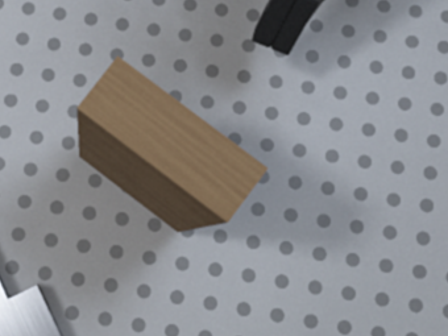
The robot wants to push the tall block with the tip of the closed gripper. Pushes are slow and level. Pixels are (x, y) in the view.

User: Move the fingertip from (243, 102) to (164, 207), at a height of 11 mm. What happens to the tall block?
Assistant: It slides, and turns clockwise by about 40° (seen from above).
